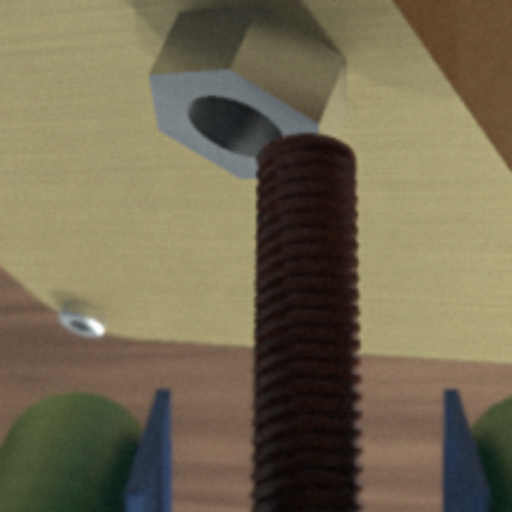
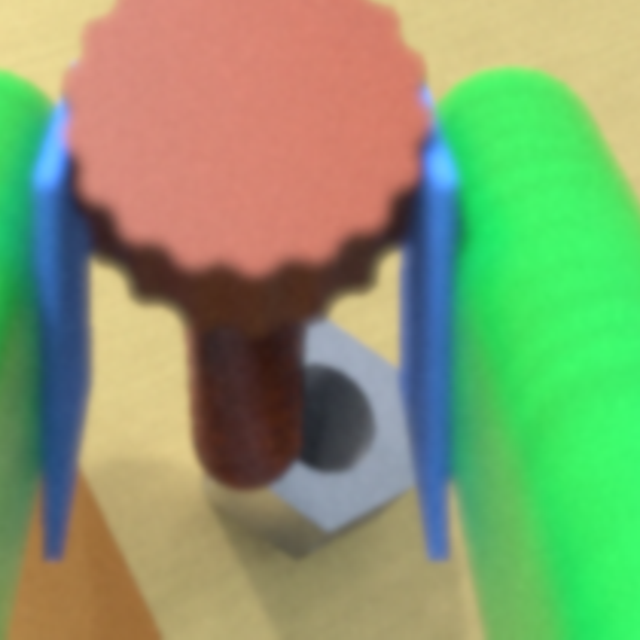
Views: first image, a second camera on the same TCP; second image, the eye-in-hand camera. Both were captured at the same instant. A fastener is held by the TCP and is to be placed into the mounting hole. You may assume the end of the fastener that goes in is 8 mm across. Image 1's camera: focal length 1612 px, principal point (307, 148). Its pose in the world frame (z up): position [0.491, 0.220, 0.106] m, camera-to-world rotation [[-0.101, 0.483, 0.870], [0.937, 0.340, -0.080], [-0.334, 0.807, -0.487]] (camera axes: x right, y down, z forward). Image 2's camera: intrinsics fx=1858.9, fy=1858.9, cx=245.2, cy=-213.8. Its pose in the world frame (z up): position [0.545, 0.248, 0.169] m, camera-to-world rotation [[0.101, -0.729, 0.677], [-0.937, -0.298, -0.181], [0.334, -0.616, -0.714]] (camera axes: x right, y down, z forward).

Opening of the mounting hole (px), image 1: (235, 127)
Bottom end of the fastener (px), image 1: (307, 158)
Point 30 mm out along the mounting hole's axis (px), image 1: (86, 461)
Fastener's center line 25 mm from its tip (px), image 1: (307, 465)
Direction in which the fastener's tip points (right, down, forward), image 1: [0.00, -0.85, 0.53]
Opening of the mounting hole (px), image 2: (323, 417)
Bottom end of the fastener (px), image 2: (245, 438)
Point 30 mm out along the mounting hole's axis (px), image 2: (497, 239)
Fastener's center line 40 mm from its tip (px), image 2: (245, 167)
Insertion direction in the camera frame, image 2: [-0.33, 0.62, 0.71]
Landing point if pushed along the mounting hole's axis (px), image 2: (233, 452)
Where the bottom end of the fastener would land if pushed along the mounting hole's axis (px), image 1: (318, 129)

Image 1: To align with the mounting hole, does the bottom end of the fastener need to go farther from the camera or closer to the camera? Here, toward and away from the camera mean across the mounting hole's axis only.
Farther

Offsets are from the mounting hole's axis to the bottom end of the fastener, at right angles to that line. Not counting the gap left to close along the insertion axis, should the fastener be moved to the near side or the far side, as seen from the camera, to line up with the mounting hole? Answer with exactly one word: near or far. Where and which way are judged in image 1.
far

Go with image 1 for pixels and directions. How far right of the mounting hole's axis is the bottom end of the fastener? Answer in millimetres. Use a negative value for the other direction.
+6.1

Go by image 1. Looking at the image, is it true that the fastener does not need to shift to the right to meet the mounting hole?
Yes

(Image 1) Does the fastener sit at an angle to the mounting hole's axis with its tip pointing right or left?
Left

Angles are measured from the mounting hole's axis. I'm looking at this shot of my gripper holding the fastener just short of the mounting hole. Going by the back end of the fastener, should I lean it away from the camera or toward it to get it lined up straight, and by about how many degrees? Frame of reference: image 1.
Away from the camera, 5.6°

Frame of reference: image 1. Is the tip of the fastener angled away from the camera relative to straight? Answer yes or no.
yes

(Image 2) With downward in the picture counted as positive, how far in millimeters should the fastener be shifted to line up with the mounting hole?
-3.5 mm

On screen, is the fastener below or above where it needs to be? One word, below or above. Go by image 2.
below
